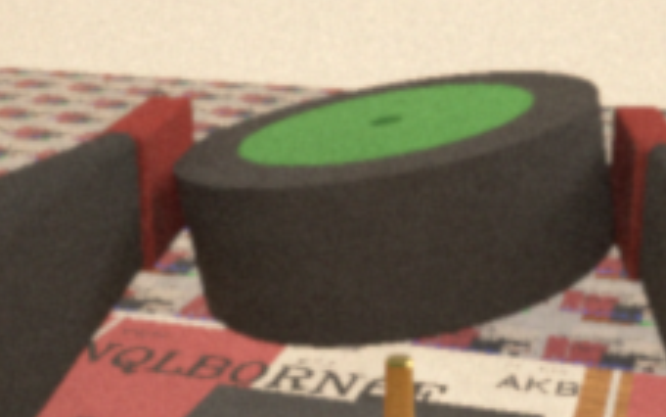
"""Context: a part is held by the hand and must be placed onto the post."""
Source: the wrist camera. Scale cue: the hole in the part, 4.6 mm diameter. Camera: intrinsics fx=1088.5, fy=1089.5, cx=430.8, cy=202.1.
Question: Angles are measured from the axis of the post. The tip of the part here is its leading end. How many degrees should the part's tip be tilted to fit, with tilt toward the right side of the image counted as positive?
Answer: -10°
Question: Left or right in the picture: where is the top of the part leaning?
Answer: Left
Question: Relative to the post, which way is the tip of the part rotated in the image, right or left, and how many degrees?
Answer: Right, 10 degrees
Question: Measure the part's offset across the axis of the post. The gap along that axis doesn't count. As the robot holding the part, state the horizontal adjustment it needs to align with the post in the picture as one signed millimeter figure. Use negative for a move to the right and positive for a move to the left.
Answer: +1.5 mm
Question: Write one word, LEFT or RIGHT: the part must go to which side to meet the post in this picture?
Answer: LEFT
